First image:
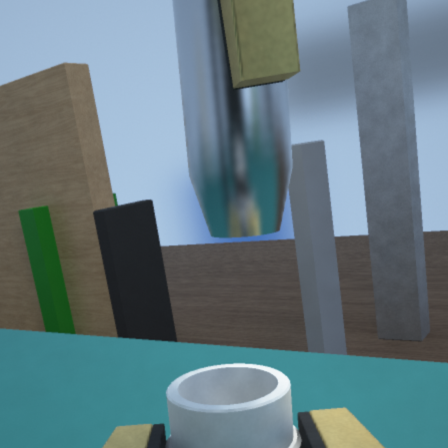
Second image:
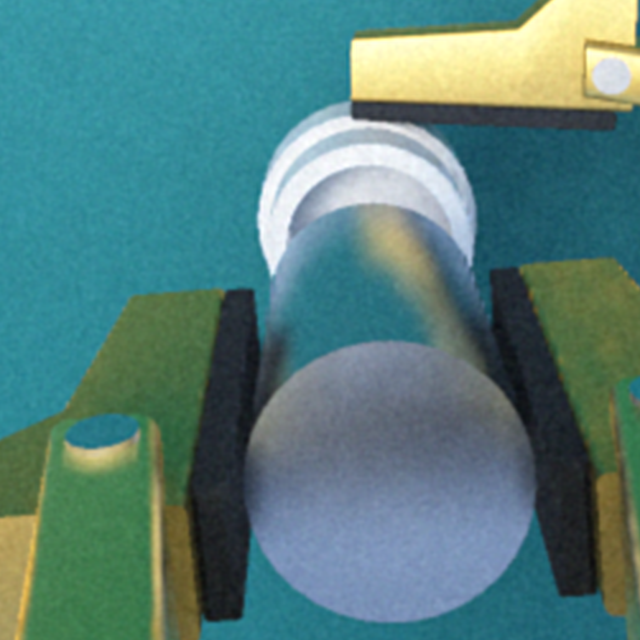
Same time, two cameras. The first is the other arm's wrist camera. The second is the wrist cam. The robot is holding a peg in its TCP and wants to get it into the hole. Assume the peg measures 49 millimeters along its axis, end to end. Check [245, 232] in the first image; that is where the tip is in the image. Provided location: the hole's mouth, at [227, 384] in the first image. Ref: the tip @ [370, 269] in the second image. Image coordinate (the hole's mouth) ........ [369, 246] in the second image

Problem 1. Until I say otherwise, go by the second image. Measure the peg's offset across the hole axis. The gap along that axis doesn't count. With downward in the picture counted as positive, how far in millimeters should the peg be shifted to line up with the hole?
+5.9 mm
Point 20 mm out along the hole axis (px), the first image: [219, 287]
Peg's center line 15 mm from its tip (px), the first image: [239, 151]
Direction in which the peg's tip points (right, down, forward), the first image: [0.09, 0.97, 0.22]
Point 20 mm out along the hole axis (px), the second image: [374, 297]
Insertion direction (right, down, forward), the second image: [0.03, -0.09, 1.00]
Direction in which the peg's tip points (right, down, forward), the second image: [0.03, -0.09, 1.00]
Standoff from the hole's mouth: 29.9 mm
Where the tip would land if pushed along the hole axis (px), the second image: [363, 198]
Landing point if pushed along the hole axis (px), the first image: [256, 380]

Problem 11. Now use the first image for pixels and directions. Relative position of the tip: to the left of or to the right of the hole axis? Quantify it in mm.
5.8 mm right

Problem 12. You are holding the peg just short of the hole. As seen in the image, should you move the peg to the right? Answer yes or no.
No

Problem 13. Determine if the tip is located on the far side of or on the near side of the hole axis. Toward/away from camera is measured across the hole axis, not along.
Far side
